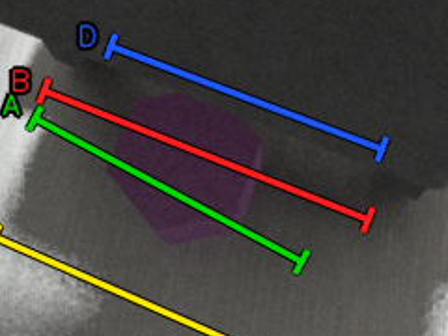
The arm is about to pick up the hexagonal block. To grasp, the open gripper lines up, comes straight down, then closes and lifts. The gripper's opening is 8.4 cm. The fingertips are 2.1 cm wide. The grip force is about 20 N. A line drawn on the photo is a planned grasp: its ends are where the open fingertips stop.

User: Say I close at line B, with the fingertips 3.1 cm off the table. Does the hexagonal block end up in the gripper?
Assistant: No
